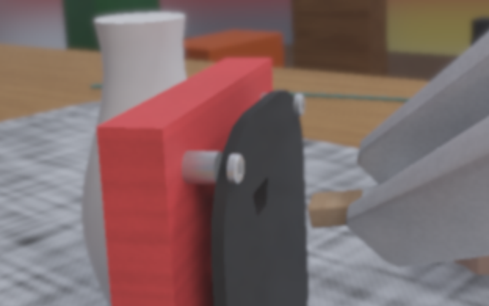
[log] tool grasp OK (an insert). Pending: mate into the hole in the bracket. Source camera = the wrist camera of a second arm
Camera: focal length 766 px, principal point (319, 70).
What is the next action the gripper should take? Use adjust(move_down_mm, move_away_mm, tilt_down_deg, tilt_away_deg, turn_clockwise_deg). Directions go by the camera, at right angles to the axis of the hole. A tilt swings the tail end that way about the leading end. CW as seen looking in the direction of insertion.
adjust(-2.0, -6.4, 7, -4, -2)
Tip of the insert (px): (311, 211)
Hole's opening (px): (261, 197)
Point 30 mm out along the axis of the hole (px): (438, 205)
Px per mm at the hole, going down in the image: 5.9
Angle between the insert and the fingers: 34°
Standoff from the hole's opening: 0.76 cm
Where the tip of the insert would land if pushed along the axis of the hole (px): (270, 209)
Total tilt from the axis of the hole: 8°
